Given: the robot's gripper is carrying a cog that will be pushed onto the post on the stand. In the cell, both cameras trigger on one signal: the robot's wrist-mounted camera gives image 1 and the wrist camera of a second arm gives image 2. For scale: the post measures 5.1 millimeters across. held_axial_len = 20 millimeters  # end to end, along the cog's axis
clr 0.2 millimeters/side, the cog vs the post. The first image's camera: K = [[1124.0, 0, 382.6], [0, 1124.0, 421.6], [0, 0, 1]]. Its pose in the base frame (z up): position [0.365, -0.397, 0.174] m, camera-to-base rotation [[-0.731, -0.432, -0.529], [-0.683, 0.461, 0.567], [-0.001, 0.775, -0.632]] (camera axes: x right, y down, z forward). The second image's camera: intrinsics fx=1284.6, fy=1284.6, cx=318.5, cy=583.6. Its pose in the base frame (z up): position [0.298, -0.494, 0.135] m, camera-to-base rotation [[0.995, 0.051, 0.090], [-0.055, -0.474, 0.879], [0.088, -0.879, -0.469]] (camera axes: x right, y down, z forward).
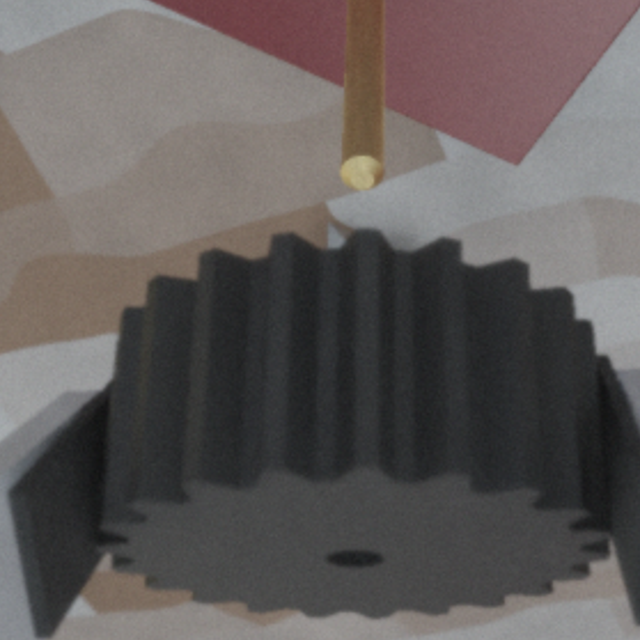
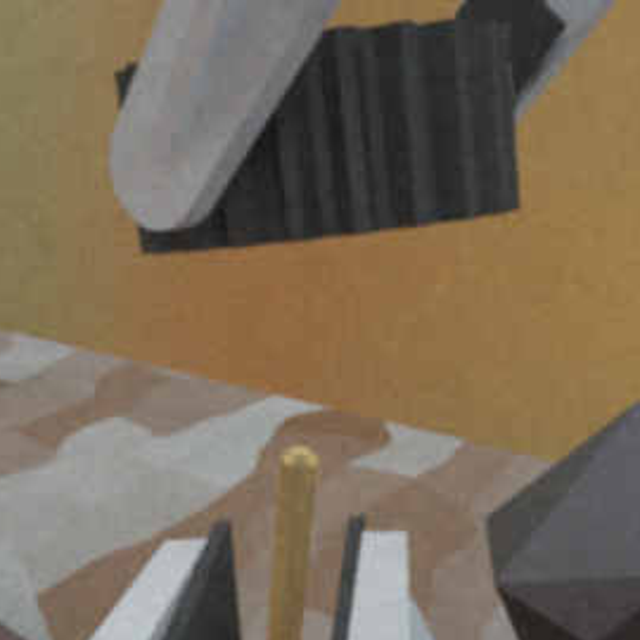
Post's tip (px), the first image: x=362, y=180
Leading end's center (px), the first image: x=356, y=358
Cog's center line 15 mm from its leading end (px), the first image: x=355, y=503
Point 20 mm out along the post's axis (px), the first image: x=359, y=302
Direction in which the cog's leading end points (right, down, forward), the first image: [0.00, -0.92, 0.40]
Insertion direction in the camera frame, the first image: [0.00, -0.78, 0.63]
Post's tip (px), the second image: x=300, y=450
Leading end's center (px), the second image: x=329, y=230
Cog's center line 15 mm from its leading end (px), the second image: x=315, y=100
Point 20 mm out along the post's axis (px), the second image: x=312, y=303
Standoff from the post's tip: 29.5 mm
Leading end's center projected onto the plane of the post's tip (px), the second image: x=309, y=454
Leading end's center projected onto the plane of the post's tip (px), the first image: x=360, y=168

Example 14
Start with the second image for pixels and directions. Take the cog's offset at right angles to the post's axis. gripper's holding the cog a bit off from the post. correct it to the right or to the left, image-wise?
to the left

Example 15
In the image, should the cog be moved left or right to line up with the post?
Left

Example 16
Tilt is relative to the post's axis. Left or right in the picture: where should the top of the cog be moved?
Right

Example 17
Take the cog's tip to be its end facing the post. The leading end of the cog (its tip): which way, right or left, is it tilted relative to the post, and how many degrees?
Right, 11.7°

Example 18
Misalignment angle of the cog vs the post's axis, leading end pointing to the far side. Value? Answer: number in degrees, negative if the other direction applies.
-10.7

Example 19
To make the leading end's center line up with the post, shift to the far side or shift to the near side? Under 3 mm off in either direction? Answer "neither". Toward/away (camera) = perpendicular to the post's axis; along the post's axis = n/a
neither

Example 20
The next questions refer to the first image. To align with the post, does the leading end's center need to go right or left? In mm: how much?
0.2 mm right

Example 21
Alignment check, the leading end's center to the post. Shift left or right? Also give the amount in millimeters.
0.2 mm right
